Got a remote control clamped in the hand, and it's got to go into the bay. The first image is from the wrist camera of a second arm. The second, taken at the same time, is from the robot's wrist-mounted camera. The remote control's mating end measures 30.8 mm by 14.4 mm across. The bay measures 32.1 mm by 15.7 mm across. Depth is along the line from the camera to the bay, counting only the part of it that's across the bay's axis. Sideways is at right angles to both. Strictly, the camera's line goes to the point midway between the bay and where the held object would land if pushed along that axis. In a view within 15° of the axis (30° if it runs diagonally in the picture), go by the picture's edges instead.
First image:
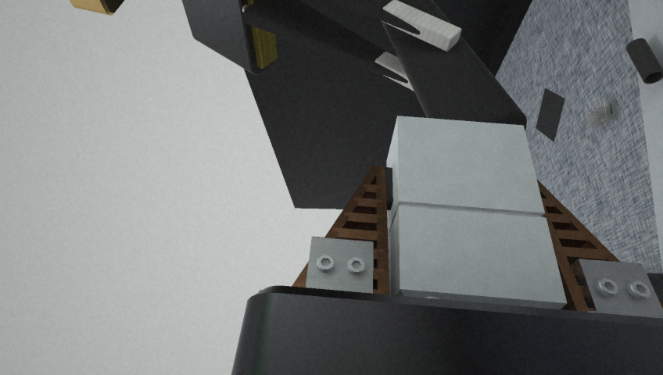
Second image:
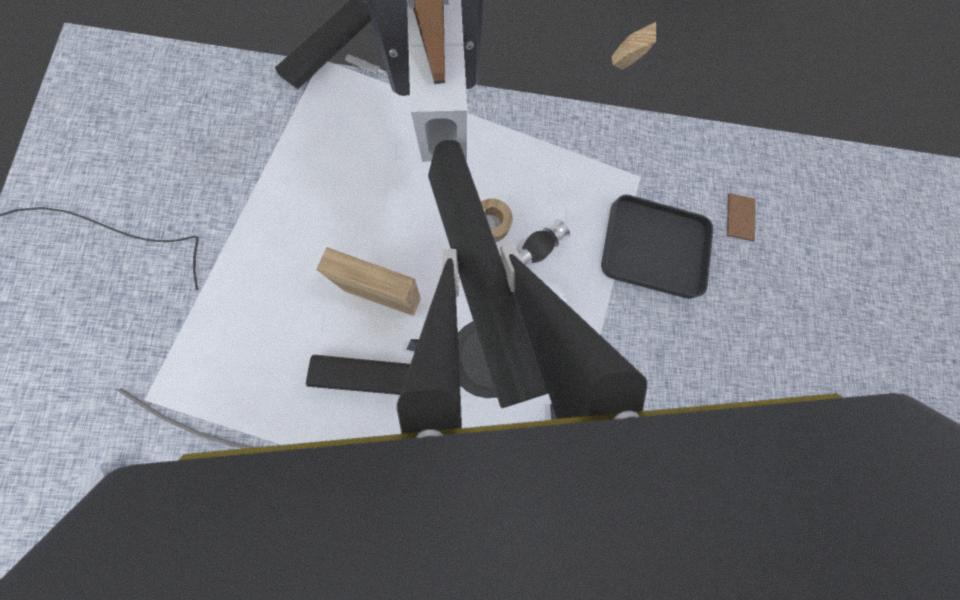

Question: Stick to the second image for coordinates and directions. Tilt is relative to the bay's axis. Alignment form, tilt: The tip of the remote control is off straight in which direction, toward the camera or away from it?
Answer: The tip is off straight by 10° away from the camera.

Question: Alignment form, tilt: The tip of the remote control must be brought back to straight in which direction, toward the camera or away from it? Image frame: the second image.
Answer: The tip must be brought back 10° toward the camera.

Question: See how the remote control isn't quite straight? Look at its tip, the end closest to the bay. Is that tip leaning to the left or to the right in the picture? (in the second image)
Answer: Left

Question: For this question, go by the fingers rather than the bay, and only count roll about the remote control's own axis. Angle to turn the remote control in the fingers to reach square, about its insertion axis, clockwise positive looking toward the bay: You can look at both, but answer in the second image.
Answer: -17°

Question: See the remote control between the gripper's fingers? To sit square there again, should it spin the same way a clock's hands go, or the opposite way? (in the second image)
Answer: It should spin the opposite way to a clock's hands, by 17°.

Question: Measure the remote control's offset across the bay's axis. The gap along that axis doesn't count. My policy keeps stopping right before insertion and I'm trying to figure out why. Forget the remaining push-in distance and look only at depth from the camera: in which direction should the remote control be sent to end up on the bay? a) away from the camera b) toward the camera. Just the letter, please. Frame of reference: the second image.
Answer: b

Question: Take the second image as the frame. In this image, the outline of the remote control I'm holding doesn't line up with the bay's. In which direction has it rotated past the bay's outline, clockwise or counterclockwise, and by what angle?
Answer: Clockwise, 18°.
